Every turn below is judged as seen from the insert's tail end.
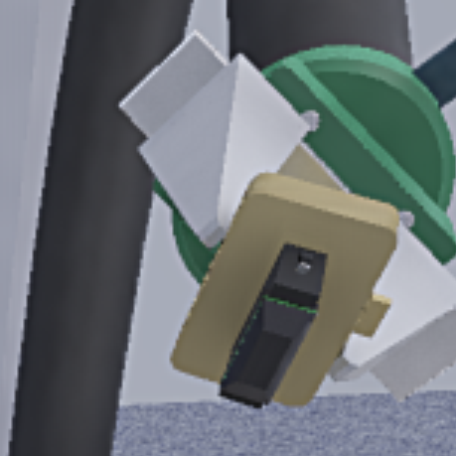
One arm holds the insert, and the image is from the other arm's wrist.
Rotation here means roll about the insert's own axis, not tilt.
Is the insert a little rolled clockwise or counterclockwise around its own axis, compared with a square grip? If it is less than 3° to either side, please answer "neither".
Clockwise
